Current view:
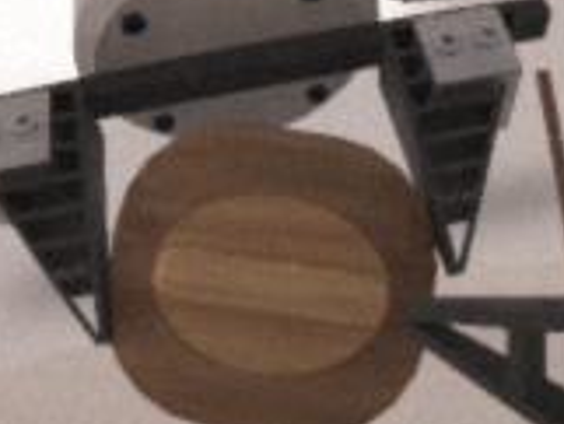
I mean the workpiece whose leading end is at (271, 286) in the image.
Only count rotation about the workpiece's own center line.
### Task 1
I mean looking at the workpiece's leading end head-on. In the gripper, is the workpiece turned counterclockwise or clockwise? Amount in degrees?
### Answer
Clockwise, 20°
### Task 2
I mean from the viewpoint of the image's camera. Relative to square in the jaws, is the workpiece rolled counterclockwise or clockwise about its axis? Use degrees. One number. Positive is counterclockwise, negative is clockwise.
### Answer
-20
